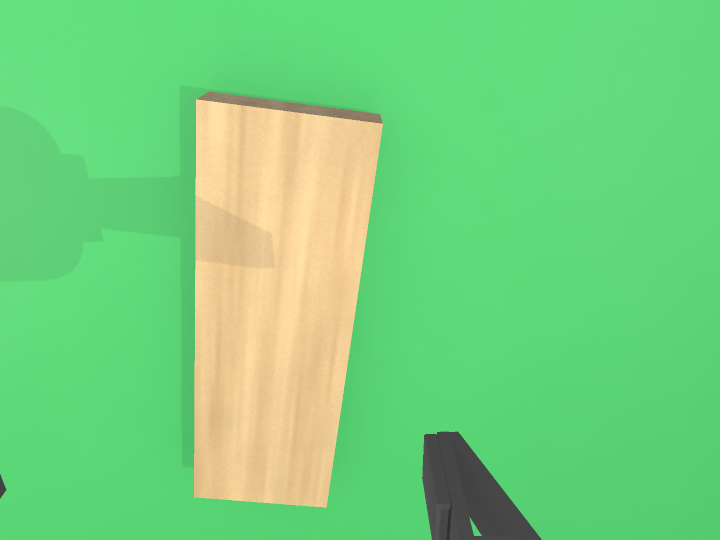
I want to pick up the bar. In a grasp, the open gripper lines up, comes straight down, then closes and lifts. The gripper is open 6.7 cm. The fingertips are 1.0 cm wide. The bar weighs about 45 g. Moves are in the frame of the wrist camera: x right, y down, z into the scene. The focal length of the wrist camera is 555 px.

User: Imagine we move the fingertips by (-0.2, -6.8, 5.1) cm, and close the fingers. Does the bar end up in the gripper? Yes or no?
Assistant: Yes
